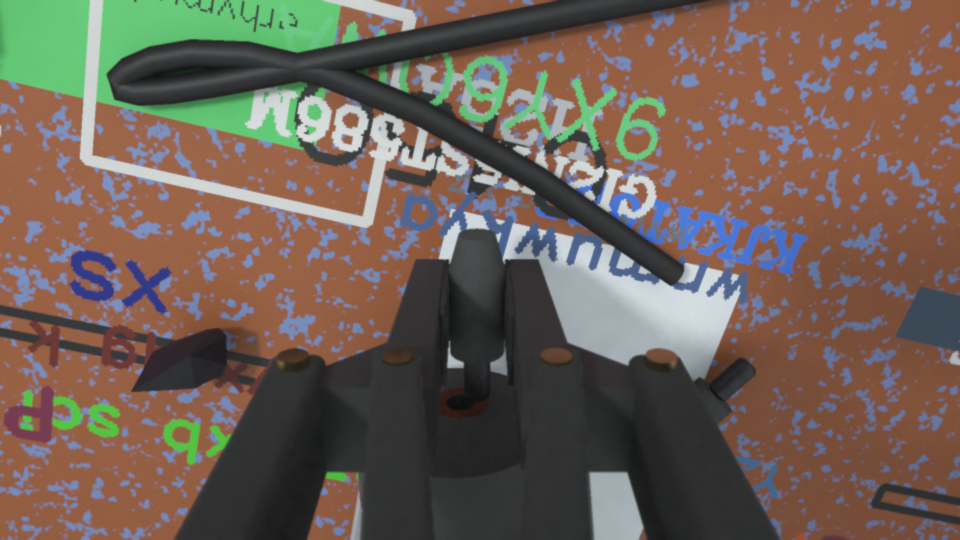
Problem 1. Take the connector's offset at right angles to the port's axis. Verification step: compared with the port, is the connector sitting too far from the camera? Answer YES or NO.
NO

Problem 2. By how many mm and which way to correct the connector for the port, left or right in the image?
3.4 mm left

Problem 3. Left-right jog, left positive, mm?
3.4 mm

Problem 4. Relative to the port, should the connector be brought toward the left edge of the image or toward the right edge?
It should be brought toward the left edge.
